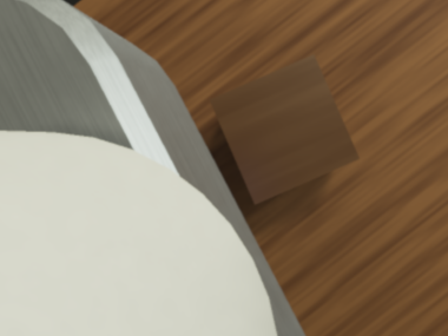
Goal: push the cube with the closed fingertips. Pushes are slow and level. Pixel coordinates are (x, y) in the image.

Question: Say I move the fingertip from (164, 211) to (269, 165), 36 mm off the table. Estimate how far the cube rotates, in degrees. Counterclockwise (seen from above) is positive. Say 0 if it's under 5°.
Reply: 14
